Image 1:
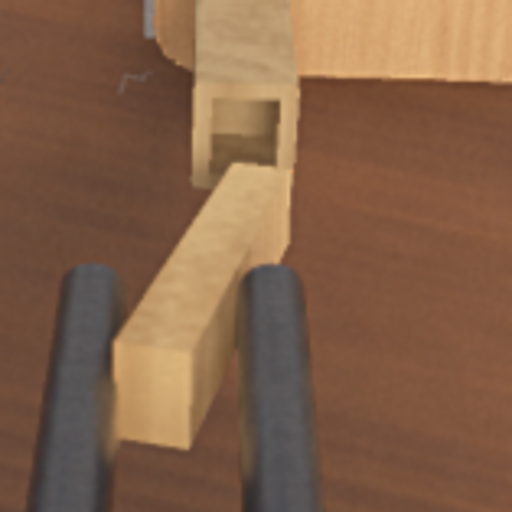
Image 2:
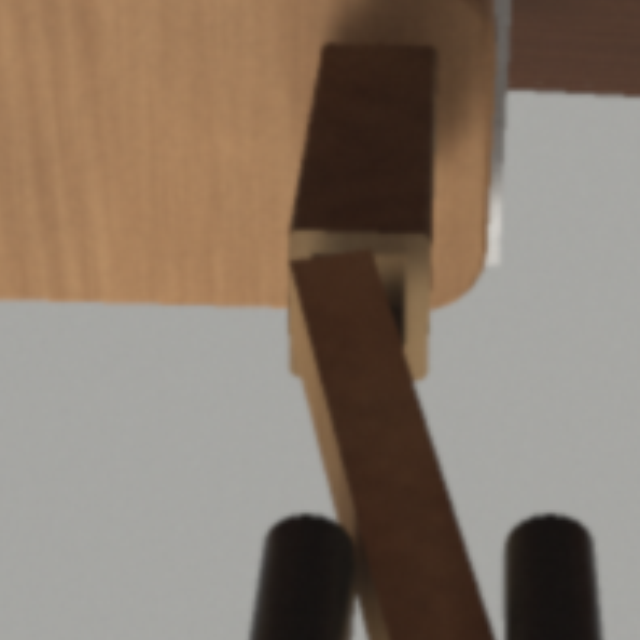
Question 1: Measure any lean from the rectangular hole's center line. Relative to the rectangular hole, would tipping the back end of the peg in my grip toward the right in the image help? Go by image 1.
Yes
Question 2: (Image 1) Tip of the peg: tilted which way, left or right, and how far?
13° to the right
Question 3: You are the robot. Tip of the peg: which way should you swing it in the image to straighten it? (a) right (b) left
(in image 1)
b
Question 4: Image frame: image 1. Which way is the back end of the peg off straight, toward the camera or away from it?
Toward the camera, by 13°.
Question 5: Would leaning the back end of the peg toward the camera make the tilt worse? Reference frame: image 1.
Yes
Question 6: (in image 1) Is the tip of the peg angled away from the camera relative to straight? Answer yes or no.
yes
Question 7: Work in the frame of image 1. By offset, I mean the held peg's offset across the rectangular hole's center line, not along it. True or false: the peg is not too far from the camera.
False
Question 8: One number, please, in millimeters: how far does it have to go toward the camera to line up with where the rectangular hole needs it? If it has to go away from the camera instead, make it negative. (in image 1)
+5 mm
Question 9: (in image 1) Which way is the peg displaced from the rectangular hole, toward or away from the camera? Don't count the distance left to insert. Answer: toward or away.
away
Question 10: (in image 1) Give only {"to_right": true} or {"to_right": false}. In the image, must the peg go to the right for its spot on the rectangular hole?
{"to_right": false}
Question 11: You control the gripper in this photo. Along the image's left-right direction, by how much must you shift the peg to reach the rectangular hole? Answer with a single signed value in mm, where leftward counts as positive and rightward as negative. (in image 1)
+1 mm
